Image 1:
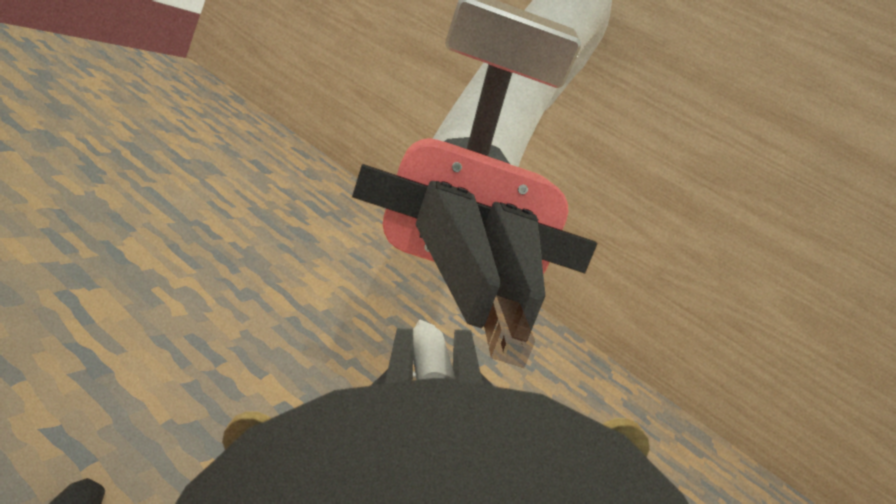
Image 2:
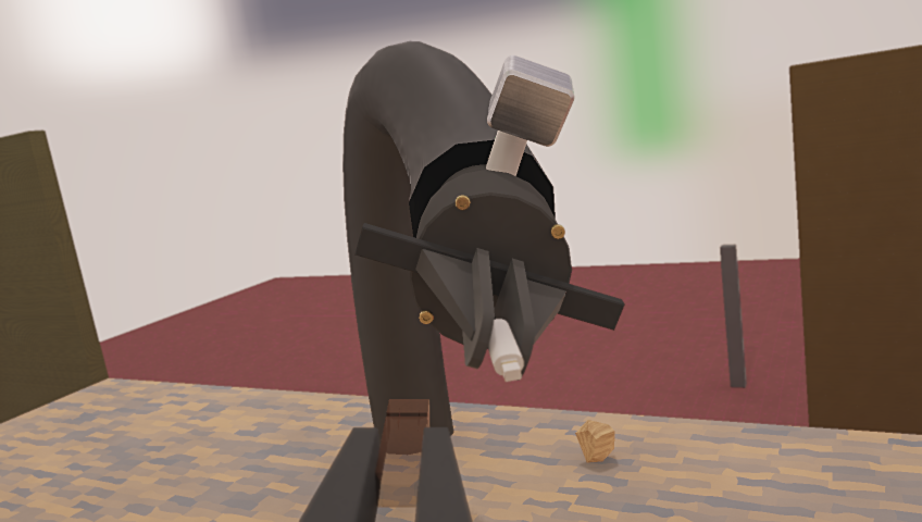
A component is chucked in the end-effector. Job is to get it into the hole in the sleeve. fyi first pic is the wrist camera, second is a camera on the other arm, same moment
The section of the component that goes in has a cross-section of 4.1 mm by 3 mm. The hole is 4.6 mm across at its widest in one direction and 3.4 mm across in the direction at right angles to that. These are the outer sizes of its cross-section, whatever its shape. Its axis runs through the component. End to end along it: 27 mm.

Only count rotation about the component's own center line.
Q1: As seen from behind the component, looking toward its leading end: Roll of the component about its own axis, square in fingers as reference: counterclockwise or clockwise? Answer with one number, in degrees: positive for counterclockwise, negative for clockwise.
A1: -25
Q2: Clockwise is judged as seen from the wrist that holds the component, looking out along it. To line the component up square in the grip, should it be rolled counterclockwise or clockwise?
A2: Counterclockwise
